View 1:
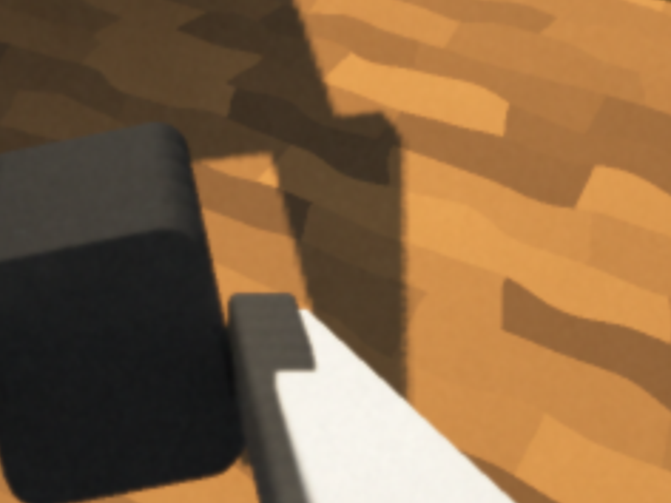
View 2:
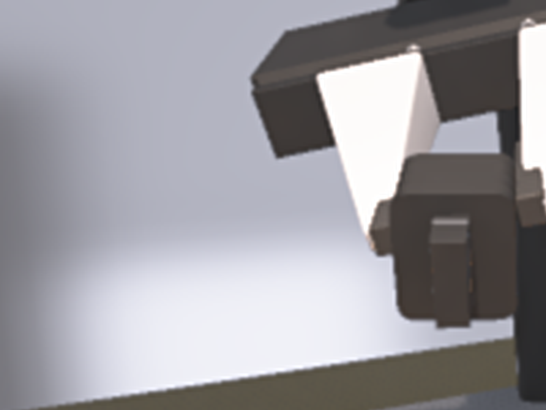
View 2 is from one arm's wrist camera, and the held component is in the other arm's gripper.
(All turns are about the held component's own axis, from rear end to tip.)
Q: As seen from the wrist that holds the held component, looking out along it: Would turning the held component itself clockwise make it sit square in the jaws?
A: yes

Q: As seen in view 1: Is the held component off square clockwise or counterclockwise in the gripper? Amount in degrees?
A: counterclockwise, 12.2°

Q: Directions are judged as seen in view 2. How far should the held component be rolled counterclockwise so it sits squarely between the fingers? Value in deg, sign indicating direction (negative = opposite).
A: 12.2
